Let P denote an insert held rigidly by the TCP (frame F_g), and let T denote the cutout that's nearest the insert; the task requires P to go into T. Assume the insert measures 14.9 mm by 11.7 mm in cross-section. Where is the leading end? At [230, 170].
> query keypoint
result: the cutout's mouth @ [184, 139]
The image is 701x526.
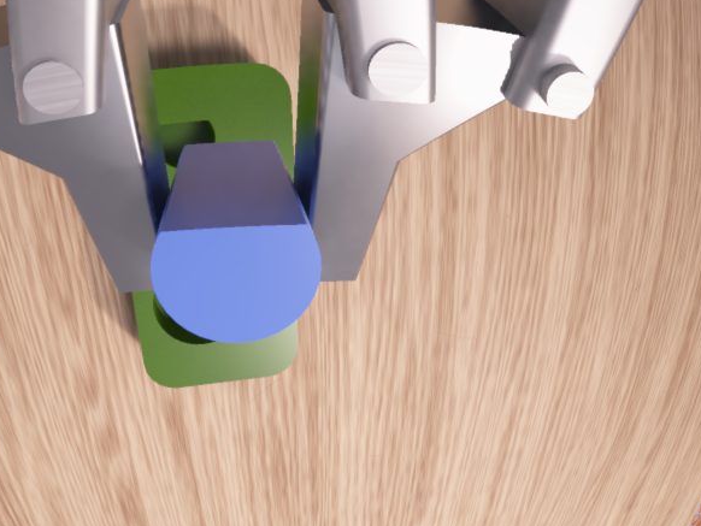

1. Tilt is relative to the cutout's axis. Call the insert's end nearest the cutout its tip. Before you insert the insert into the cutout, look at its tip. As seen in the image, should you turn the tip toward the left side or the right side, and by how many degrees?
The left side, 6 degrees

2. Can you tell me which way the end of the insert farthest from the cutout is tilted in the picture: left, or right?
Left

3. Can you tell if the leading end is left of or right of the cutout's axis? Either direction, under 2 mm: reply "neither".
Right

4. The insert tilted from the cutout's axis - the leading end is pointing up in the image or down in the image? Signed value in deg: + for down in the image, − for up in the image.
-8

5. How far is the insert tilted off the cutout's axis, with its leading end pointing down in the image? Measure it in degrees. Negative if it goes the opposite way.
-8

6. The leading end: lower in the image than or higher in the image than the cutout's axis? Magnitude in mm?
0.5 mm lower

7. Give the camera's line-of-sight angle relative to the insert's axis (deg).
15

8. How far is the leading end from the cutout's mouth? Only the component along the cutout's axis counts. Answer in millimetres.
Unclear from nearly end-on: about 51 to 66 mm. A side view would help.

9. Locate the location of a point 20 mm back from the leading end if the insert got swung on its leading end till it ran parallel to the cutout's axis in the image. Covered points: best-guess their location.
[254, 194]

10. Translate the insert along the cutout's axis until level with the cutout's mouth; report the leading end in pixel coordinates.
[199, 140]
